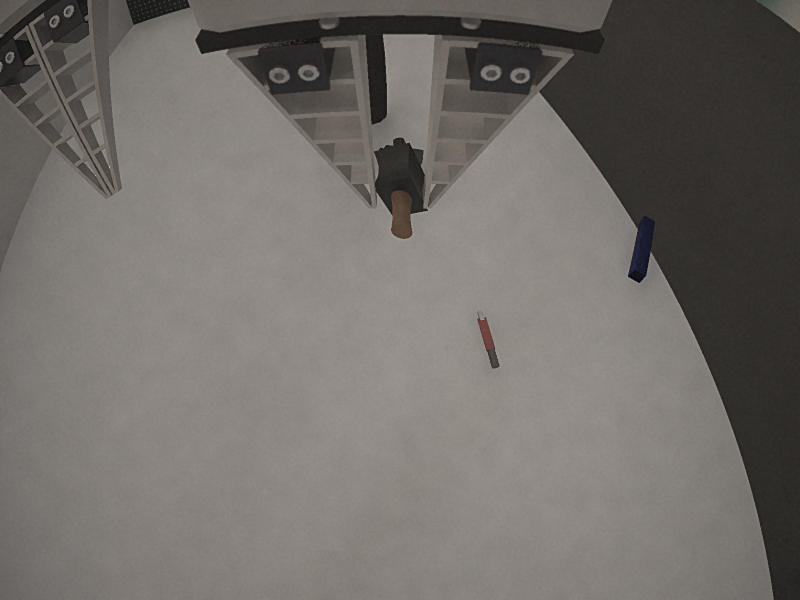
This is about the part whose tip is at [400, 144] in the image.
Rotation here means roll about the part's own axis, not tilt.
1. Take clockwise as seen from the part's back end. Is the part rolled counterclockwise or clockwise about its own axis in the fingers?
counterclockwise
